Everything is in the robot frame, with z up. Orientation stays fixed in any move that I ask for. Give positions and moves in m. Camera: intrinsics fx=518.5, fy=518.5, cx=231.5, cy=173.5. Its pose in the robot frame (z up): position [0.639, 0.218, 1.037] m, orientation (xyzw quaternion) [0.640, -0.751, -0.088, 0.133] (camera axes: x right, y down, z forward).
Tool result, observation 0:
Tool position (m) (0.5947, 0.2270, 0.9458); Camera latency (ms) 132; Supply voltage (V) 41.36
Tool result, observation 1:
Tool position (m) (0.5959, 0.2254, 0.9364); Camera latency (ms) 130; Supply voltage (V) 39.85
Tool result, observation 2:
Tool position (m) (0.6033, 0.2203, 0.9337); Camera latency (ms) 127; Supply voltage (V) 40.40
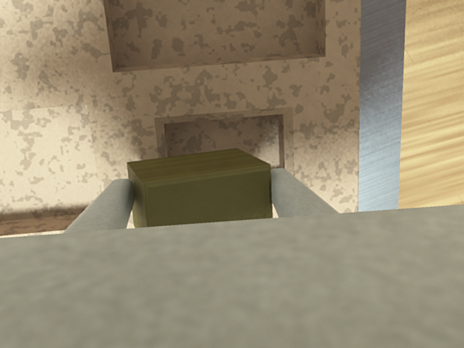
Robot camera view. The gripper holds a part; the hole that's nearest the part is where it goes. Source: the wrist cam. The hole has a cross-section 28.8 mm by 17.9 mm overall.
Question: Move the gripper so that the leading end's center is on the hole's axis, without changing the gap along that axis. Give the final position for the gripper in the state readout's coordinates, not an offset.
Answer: (0.6063, 0.2095, 0.9337)
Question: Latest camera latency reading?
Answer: 127 ms
